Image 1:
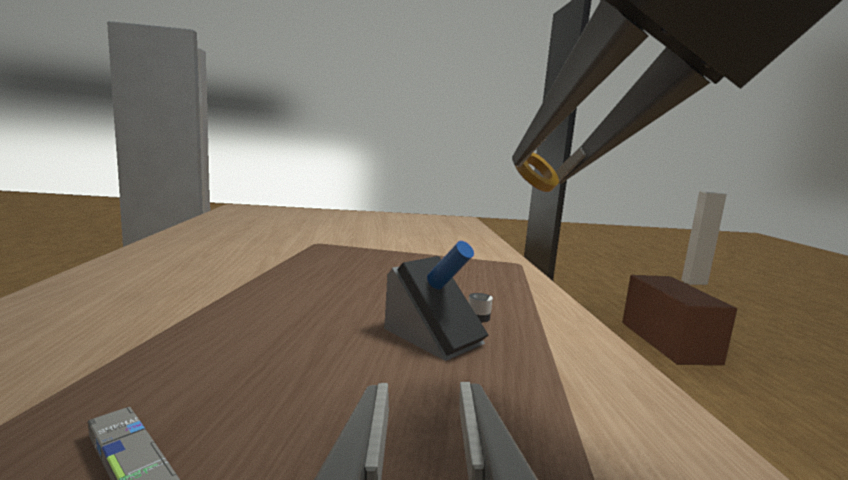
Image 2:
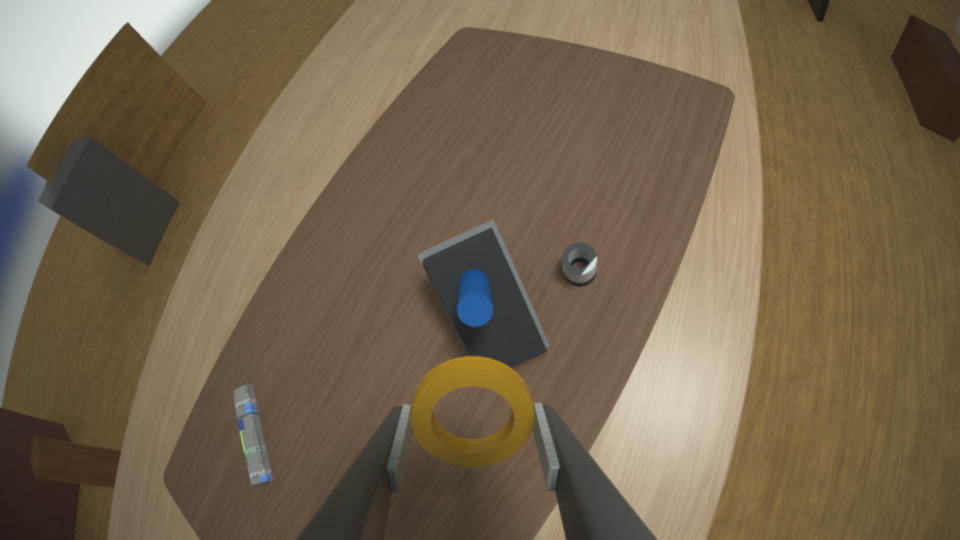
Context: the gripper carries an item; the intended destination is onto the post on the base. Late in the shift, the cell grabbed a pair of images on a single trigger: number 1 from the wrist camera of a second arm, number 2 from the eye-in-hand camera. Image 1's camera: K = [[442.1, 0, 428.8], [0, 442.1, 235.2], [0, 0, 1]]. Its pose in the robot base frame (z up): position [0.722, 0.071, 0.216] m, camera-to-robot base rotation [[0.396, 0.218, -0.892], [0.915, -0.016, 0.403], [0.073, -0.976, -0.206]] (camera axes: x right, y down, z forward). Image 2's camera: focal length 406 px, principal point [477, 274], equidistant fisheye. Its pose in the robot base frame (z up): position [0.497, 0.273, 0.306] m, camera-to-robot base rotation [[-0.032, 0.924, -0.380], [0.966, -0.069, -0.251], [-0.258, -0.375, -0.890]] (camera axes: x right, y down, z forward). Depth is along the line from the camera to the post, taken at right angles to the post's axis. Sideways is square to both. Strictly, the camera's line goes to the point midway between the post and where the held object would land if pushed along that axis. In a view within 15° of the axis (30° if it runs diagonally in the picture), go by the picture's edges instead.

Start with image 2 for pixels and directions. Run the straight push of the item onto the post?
Yes. It's lined up and straight, so slide it straight on.
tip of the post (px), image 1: [465, 249]
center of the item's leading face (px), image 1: [532, 174]
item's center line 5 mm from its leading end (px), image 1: [538, 168]
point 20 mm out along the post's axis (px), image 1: [481, 232]
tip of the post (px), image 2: [475, 310]
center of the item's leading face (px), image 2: [472, 408]
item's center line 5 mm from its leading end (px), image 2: [472, 418]
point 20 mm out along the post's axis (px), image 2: [475, 327]
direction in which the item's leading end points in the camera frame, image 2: [-0.02, -0.25, 0.97]
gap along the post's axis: 78.1 mm
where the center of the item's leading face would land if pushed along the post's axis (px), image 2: [471, 309]
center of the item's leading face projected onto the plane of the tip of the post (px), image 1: [463, 248]
